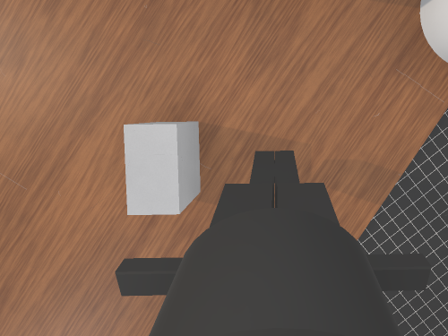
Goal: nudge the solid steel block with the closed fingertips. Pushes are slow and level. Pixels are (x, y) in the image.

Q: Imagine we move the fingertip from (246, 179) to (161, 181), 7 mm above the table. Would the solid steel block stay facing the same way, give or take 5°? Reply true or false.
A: false

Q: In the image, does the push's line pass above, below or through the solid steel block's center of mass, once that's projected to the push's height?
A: Below it

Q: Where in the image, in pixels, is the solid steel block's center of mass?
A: (167, 162)

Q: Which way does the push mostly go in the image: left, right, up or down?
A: left
